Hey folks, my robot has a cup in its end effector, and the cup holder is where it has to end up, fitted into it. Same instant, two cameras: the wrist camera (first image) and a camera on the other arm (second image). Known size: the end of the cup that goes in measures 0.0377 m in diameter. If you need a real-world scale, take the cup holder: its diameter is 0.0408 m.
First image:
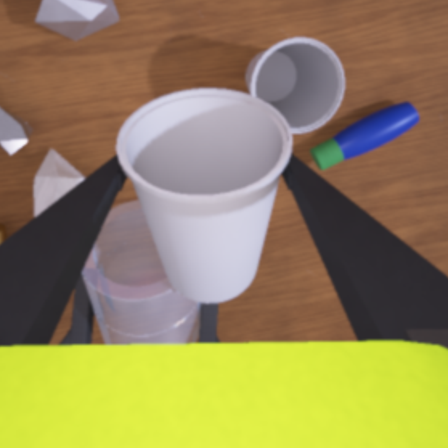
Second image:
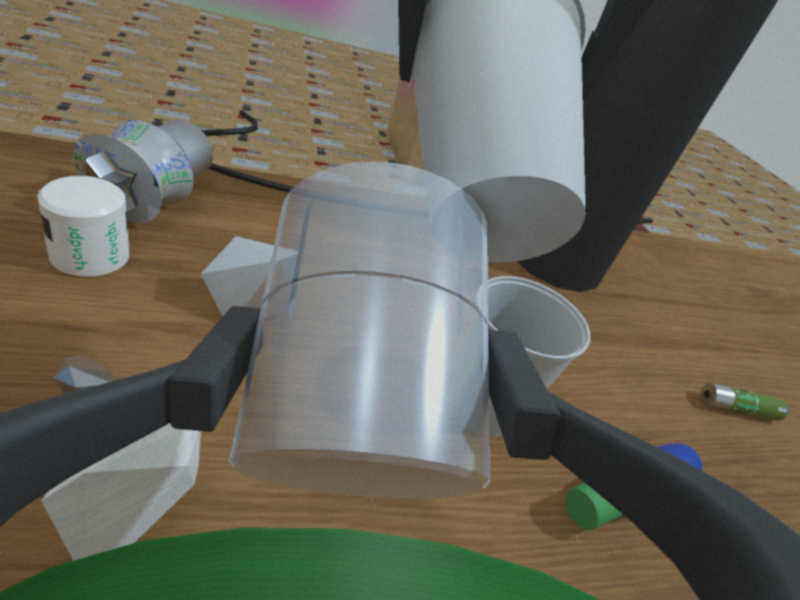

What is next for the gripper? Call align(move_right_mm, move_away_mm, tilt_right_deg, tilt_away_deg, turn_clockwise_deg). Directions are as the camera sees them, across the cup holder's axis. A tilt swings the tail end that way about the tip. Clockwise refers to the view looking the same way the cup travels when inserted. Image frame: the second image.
align(-30.8, 2.2, 2, 1, 0)
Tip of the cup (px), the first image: (211, 259)
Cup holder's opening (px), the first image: (142, 243)
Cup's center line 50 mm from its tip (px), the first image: (206, 170)
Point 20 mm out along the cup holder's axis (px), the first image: (137, 212)
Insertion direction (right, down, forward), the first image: [-0.02, 0.78, 0.62]
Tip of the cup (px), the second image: (506, 224)
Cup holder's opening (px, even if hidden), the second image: (384, 231)
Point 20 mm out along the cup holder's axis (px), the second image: (389, 170)
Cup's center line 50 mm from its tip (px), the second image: (495, 81)
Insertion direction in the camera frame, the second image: [-0.07, 0.89, -0.45]
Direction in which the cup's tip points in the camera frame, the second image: [-0.03, 0.90, -0.44]
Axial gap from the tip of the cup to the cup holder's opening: 1 mm
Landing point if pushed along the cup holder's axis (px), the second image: (506, 229)
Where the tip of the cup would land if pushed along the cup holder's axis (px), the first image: (211, 261)
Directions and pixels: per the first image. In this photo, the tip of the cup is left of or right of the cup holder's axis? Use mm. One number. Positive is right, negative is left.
28
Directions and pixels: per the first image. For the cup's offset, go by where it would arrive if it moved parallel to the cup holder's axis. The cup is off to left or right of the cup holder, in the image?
Right
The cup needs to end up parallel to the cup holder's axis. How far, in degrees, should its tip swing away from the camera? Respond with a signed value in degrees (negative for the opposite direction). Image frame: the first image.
0
